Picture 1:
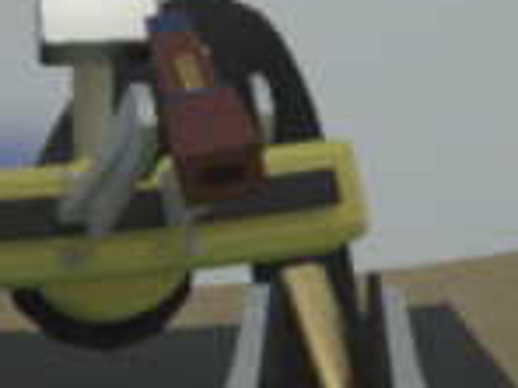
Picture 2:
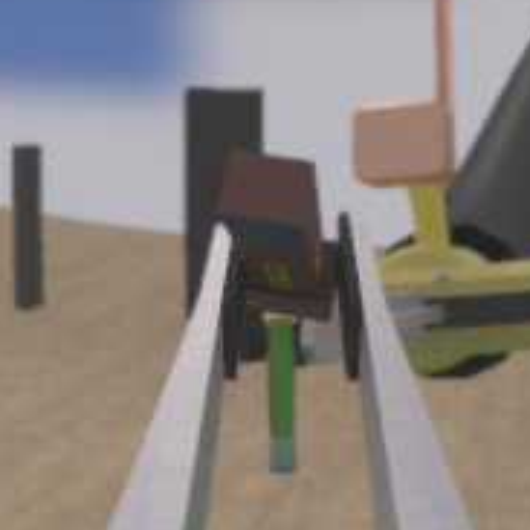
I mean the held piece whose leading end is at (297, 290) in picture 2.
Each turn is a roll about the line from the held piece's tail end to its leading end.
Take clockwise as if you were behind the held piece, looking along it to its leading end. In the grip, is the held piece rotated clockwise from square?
yes

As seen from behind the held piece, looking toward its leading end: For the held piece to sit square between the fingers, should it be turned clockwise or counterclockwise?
counterclockwise

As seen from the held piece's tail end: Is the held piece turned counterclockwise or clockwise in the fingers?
clockwise

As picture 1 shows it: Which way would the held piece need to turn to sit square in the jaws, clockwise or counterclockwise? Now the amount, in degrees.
11° clockwise
